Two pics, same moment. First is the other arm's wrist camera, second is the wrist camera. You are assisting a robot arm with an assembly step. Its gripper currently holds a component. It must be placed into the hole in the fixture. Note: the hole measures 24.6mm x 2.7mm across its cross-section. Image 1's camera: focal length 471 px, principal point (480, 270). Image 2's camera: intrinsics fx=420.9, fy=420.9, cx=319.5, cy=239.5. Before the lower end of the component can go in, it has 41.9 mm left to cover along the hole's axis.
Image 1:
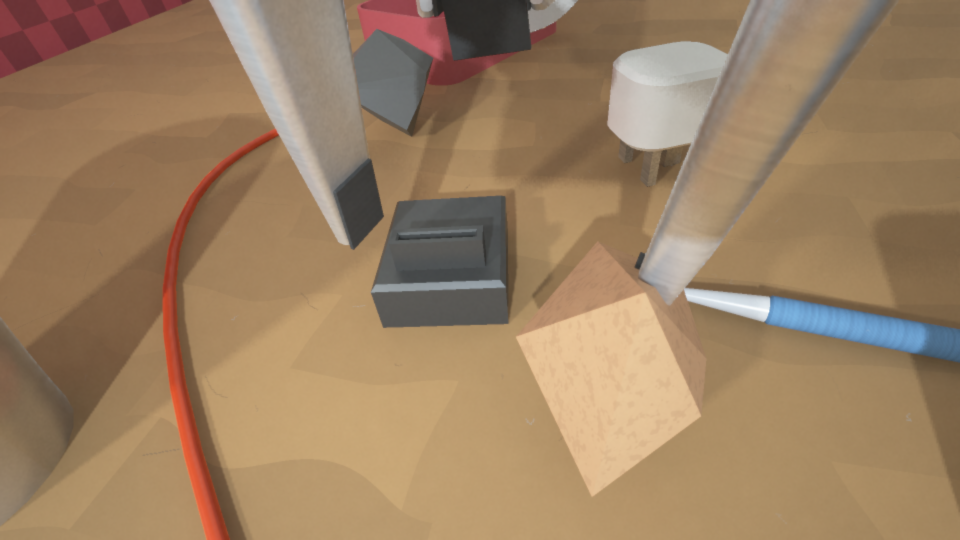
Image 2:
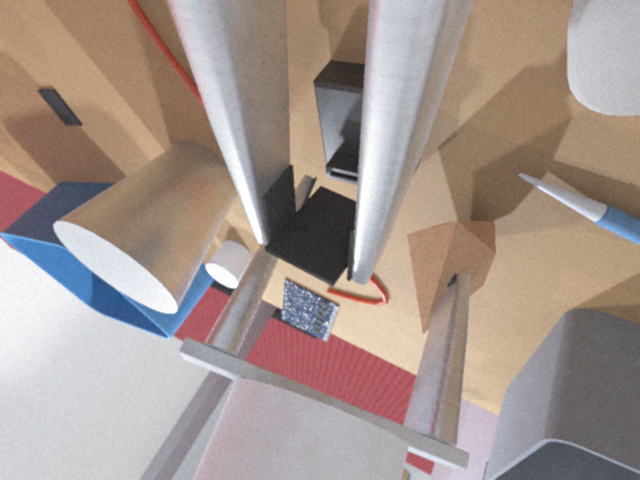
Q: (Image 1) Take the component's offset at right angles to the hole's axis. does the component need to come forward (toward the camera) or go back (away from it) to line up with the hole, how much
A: forward, 31 mm

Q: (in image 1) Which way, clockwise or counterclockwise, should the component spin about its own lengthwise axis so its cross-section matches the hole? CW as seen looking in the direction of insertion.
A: counterclockwise

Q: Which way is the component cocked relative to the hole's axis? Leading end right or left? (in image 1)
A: right

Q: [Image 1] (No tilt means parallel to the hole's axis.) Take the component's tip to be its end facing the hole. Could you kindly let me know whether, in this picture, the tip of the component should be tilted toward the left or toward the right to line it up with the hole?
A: The tip should be tilted toward the left.

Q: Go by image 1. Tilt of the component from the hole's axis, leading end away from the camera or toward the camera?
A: toward

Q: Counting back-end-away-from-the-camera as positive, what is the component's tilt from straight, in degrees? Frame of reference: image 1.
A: 5 degrees

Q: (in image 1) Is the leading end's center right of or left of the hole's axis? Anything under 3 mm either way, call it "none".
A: right
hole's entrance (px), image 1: (436, 234)
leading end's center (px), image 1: (491, 54)
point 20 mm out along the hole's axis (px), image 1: (425, 179)
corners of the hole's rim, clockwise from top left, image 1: (398, 233), (475, 230), (474, 235), (397, 239)
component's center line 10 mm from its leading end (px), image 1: (486, 18)
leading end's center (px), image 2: (351, 200)
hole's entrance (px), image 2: (354, 178)
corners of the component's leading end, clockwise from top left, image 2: (320, 185), (384, 212), (383, 217), (320, 189)
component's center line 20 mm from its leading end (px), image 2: (319, 239)
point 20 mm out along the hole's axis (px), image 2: (335, 208)
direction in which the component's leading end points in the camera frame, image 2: [0.53, -0.65, 0.54]
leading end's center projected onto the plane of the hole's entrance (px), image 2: (395, 126)
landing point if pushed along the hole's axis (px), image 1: (500, 174)

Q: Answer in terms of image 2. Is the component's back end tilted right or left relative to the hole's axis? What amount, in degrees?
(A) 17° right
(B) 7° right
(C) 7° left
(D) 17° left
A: C

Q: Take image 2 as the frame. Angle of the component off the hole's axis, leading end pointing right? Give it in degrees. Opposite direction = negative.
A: 7

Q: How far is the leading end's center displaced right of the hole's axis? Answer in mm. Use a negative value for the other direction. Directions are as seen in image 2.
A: 3

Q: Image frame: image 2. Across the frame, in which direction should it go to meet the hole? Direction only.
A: left
